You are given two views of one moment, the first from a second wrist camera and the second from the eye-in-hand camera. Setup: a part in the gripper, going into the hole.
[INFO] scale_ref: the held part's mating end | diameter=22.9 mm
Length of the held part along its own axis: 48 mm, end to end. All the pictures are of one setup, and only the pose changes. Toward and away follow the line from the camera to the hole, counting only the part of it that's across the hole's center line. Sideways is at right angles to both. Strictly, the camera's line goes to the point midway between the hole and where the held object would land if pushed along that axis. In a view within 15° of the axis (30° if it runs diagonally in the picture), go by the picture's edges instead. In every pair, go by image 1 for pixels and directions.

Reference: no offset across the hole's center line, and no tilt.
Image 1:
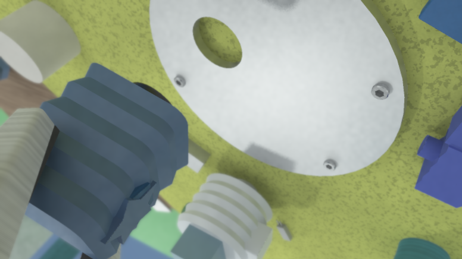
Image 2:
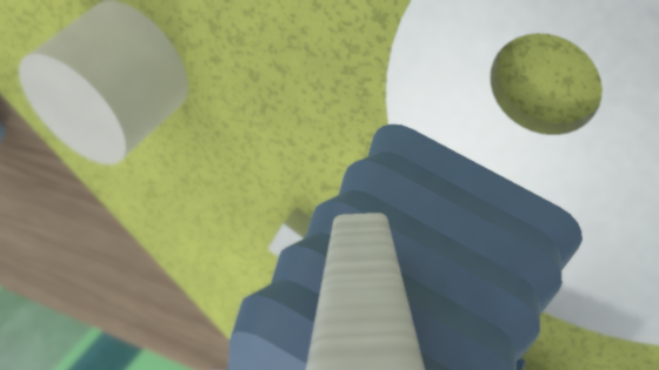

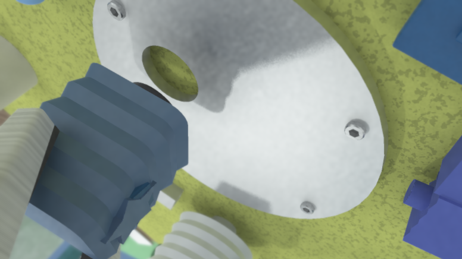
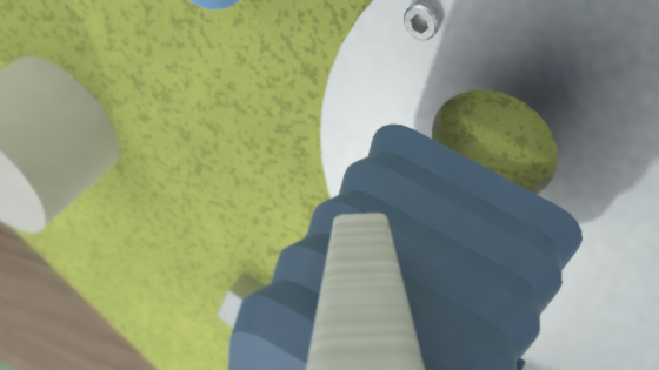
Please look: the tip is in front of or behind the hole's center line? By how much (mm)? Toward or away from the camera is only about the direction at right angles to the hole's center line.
behind, 4 mm
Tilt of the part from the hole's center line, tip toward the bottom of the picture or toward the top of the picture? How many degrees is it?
0 degrees
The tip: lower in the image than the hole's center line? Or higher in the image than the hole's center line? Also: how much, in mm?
lower, 4 mm
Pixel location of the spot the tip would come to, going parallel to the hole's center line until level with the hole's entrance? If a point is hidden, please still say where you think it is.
[174, 87]

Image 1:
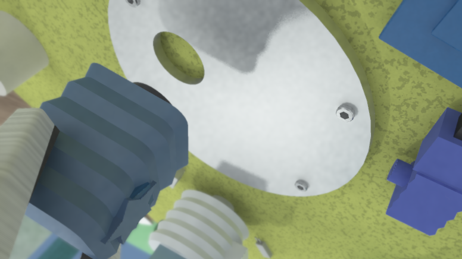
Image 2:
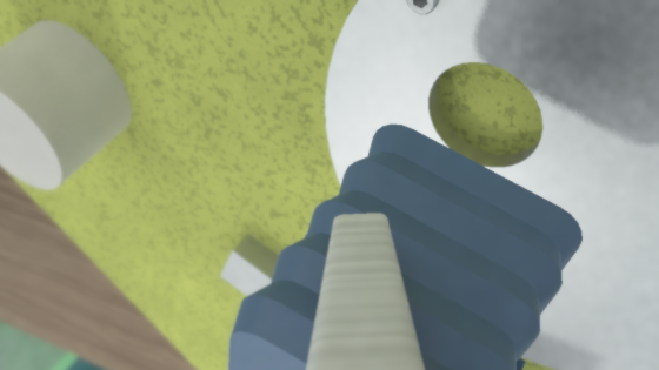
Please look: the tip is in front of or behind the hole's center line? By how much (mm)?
in front, 3 mm
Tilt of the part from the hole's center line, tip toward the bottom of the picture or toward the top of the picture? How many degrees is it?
up, 1 degree
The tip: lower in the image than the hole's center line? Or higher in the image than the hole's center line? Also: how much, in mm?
lower, 6 mm
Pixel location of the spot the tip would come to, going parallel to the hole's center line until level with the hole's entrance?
[193, 68]

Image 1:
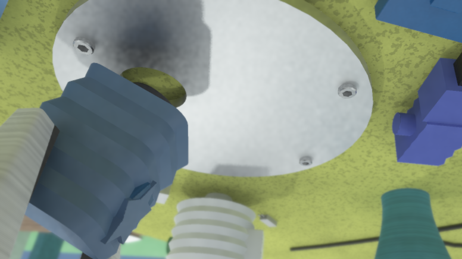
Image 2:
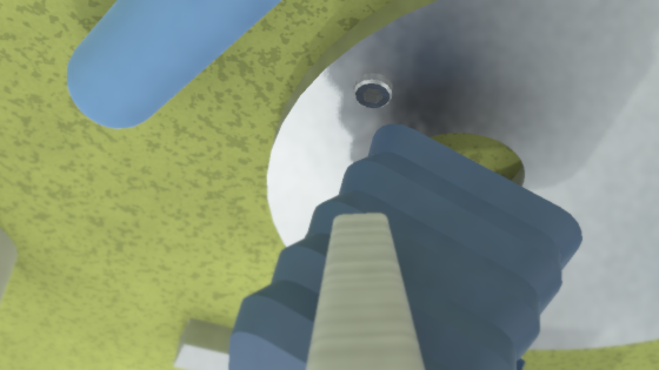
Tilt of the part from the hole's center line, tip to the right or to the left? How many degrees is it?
right, 24 degrees
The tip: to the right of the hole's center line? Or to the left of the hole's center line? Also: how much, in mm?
right, 2 mm
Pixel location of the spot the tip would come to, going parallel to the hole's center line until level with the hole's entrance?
[158, 91]

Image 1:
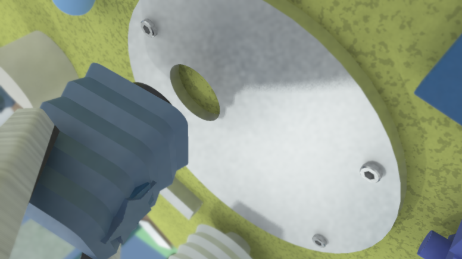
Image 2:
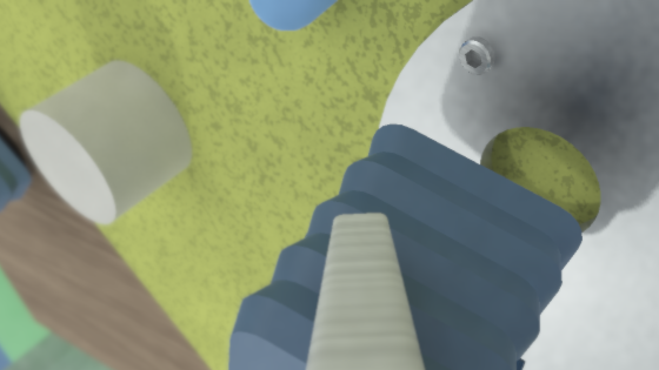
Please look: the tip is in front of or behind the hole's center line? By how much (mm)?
behind, 5 mm
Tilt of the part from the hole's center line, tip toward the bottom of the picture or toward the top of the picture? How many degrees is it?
up, 7 degrees
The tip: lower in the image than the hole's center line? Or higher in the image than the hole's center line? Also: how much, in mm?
higher, 5 mm
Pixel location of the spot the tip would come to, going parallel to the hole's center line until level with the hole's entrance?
[180, 87]

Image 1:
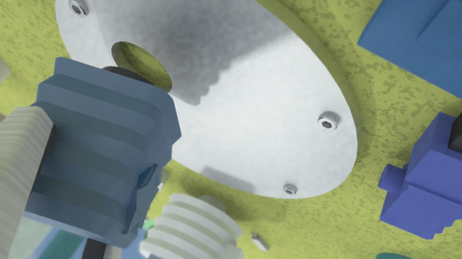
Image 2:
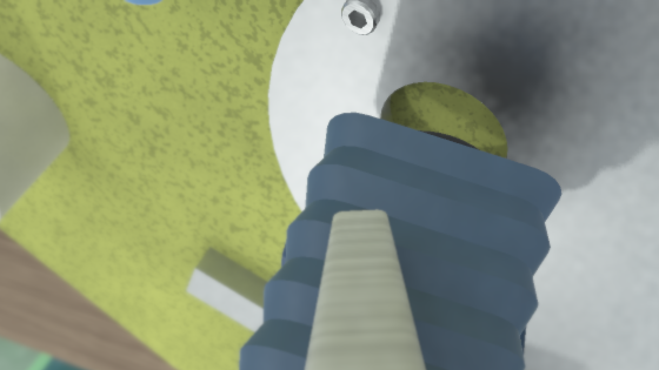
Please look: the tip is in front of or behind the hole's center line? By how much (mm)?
in front, 1 mm
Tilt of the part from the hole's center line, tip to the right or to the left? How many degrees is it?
left, 10 degrees
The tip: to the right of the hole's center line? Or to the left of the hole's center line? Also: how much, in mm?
right, 2 mm
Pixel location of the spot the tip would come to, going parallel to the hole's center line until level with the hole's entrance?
[146, 71]
